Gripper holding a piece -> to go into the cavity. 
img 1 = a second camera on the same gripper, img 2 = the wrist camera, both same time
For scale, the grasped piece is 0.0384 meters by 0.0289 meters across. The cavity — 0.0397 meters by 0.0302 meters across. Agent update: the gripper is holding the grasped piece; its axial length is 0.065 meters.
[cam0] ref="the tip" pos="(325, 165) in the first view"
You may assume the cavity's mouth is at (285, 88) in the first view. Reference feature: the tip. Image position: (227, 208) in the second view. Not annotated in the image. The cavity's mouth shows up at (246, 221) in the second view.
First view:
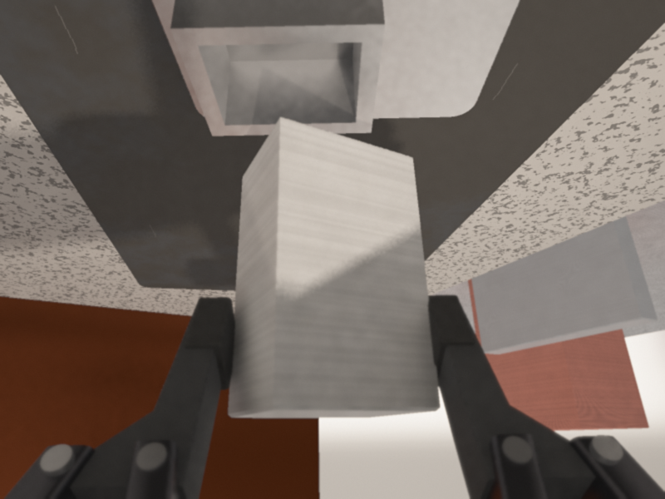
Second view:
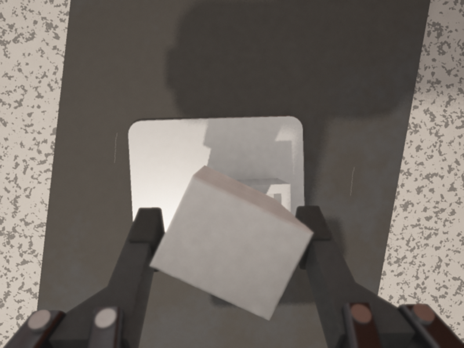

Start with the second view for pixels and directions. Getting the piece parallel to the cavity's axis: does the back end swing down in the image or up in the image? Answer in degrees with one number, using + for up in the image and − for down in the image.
0
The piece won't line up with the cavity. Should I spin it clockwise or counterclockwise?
Spin it 28° counterclockwise.
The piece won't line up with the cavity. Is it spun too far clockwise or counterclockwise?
It's spun 28° too far clockwise.
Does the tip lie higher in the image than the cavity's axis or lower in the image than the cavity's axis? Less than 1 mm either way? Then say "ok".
Higher
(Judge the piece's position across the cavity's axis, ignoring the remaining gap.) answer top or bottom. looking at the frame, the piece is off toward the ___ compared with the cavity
top
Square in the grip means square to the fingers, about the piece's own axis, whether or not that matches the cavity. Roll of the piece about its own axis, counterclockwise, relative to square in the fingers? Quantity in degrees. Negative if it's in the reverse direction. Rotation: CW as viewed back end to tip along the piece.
-26
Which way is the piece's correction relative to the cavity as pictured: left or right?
Right
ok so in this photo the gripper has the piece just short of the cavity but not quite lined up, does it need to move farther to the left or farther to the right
farther to the right
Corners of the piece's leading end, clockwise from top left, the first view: (282, 117), (408, 156), (357, 200), (246, 174)
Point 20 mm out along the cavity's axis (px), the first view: (284, 150)
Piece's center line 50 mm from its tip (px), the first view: (329, 345)
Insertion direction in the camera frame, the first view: [-0.02, -0.92, 0.39]
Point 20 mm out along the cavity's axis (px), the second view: (249, 231)
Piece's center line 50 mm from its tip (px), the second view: (230, 235)
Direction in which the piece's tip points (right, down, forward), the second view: [-0.02, -0.07, 1.00]
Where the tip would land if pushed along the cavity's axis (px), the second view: (226, 202)
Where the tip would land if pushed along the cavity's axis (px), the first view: (324, 114)
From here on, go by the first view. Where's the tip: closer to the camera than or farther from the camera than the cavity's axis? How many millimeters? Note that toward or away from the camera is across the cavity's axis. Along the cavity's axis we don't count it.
Farther, 10.5 mm
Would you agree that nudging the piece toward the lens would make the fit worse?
No
